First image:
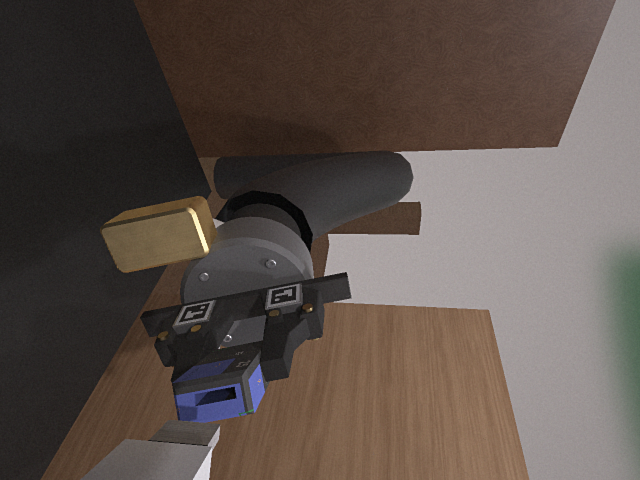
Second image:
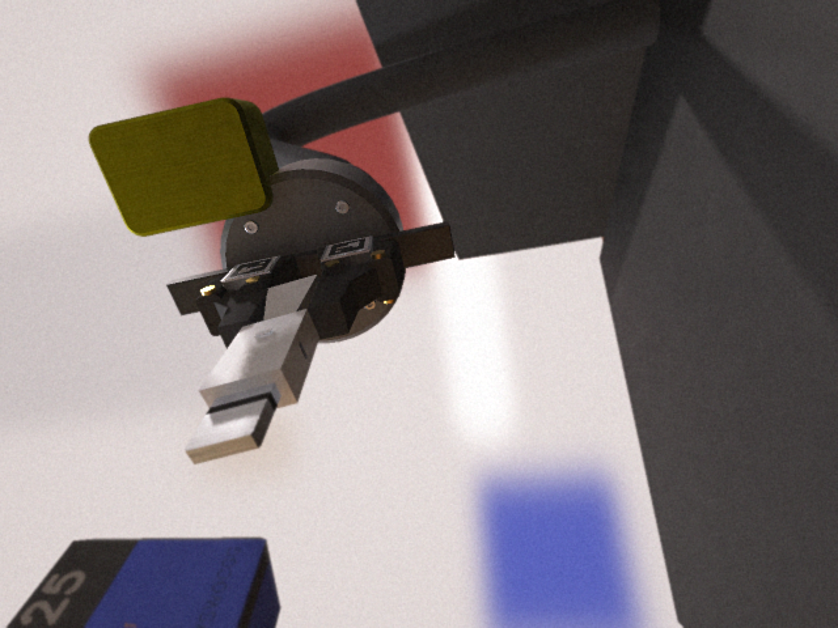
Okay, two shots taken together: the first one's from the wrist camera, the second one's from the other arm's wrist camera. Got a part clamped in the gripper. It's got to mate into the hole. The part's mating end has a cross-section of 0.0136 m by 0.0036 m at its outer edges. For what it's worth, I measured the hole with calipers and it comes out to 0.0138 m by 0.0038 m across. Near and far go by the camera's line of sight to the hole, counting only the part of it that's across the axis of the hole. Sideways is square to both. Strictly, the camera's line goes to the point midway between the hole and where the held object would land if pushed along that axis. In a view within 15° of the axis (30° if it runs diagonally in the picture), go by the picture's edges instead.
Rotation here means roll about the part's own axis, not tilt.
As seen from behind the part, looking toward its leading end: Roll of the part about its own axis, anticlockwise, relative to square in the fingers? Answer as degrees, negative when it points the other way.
-4.5

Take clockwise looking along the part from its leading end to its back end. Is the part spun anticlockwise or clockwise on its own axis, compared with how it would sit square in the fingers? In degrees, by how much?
Anticlockwise, 4.5 degrees

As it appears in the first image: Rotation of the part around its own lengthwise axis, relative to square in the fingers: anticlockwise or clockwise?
Clockwise
